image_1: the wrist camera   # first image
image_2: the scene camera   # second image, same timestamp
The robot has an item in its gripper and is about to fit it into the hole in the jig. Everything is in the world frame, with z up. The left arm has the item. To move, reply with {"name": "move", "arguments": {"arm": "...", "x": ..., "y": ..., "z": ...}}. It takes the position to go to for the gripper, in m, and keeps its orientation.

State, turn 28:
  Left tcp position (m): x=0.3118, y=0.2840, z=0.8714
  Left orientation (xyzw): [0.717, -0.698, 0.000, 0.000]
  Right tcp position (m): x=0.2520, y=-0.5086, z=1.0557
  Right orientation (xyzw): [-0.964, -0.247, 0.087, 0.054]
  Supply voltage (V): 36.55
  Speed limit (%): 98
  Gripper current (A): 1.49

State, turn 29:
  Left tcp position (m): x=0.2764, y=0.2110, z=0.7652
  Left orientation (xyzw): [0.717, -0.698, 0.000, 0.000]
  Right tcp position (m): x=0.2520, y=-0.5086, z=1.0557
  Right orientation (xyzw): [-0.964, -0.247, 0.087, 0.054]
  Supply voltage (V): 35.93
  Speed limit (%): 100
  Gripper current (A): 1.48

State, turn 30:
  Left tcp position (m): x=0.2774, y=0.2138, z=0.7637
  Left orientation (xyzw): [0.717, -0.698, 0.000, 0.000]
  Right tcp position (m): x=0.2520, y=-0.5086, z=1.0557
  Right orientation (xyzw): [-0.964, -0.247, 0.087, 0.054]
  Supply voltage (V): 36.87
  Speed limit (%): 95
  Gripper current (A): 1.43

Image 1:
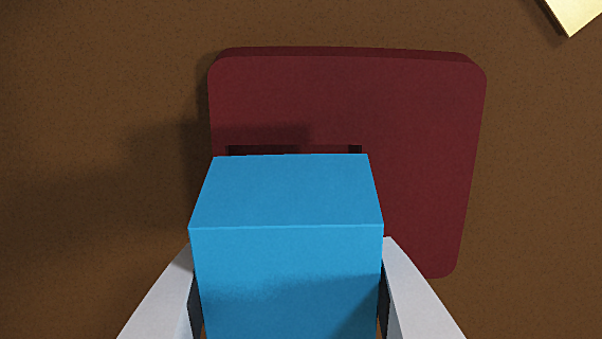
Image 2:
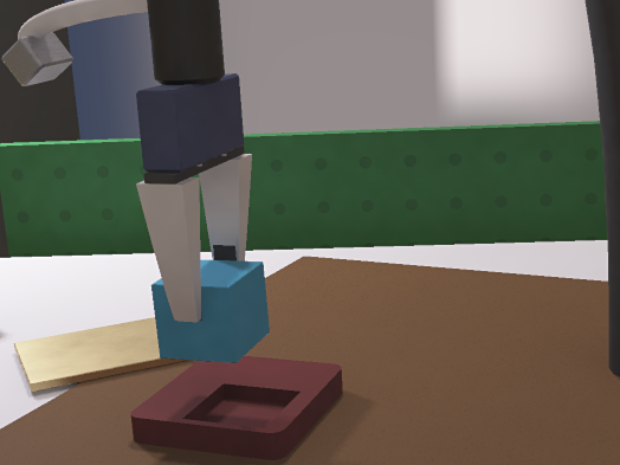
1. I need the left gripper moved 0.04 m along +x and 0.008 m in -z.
{"name": "move", "arguments": {"arm": "left", "x": 0.3174, "y": 0.2138, "z": 0.7557}}
